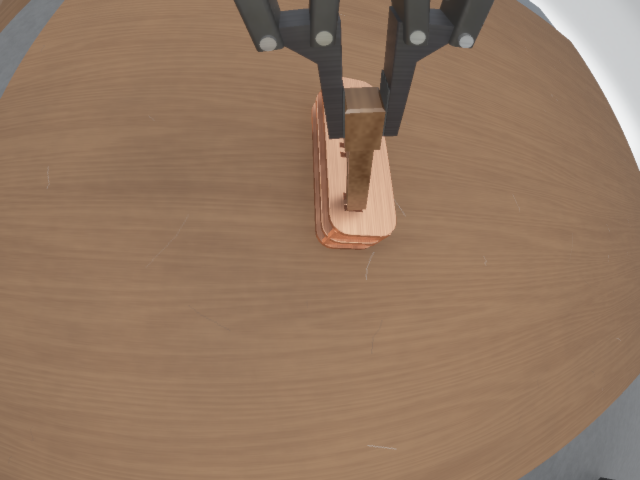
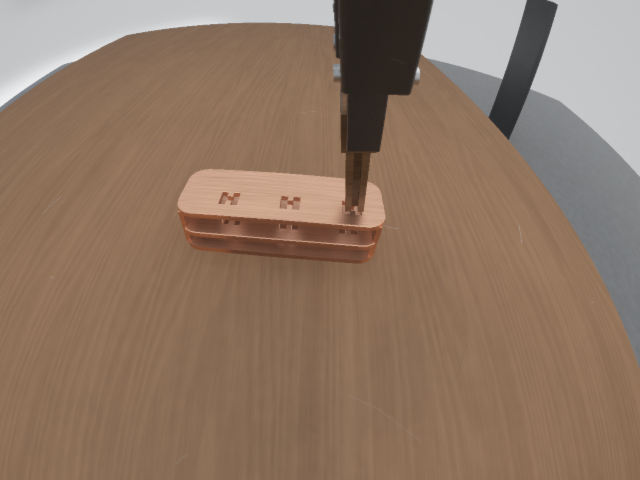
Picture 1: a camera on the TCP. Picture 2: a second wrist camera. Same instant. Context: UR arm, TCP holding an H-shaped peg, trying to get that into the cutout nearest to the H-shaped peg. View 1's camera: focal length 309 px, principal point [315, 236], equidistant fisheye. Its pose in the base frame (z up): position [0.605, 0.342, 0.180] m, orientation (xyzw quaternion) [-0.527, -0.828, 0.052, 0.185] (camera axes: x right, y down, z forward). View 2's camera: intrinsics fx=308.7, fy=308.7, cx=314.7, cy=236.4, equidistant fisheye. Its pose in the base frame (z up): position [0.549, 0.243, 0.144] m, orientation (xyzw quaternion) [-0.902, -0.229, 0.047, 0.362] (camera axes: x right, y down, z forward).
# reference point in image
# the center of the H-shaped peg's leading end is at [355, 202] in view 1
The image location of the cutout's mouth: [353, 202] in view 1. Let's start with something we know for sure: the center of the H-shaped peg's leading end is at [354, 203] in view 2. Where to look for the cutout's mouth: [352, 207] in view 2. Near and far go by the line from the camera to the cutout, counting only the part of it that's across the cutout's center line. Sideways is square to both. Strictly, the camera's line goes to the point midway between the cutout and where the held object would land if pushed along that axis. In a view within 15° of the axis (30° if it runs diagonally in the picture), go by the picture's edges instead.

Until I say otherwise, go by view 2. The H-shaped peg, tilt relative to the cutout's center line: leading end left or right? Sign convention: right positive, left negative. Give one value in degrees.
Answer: 4
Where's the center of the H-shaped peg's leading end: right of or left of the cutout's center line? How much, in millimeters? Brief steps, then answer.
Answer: Leading end at [354, 203], cutout at [352, 207]
Gap along the axis ≈ 2.5 mm
Pushed straight in, it lands at [353, 207]
Its miss has a component of 1.0 px right
Scale that way ≈ 1.79 px/mm
Offset = 1.0 / 1.79 = 0.6 mm
Answer: 0.6 mm right
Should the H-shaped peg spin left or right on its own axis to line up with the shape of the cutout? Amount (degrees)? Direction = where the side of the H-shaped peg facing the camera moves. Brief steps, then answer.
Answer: Across its leading end, its midline runs from [344, 203] to [363, 203]
Matched to the cutout, that would run from [344, 203] to [363, 203]
So it's rolled about 0°
Answer: 0°
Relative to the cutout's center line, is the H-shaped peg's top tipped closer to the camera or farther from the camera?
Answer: Closer
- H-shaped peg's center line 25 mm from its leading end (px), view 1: [357, 175]
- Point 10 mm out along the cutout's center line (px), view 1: [359, 195]
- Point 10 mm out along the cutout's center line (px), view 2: [355, 193]
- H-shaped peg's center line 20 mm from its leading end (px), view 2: [355, 183]
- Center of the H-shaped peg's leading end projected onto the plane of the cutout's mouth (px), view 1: [354, 203]
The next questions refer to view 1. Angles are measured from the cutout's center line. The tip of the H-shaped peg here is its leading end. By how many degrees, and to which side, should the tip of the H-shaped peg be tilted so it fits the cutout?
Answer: 19° to the left
